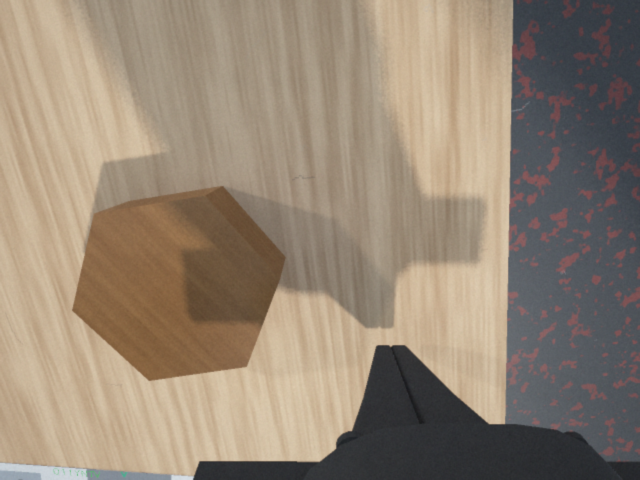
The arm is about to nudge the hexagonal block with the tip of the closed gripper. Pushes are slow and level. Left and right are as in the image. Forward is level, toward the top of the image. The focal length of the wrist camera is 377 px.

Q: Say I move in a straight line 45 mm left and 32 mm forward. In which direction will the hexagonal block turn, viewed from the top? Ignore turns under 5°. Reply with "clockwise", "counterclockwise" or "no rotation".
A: counterclockwise
